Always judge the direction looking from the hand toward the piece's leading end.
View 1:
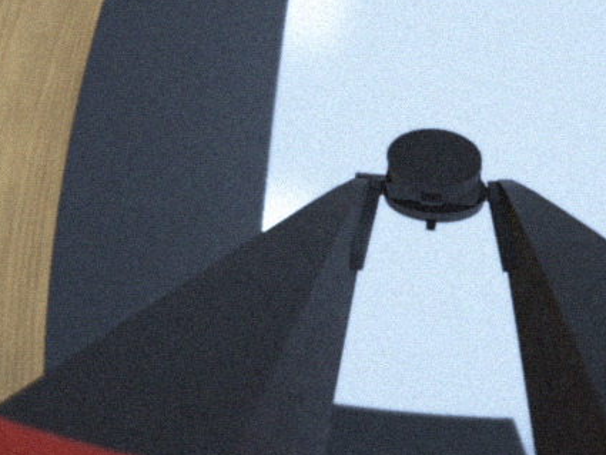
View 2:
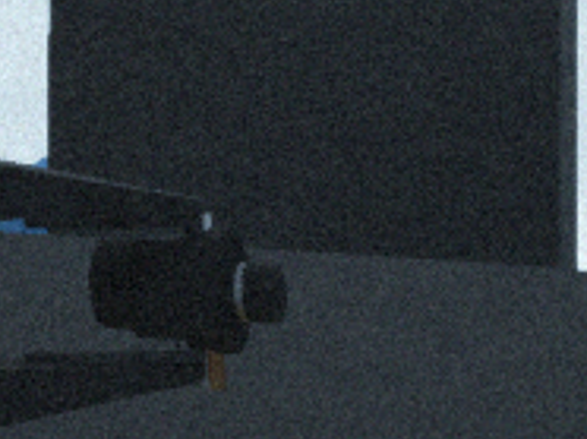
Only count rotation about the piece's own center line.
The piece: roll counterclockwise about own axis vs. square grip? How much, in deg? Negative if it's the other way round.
-4
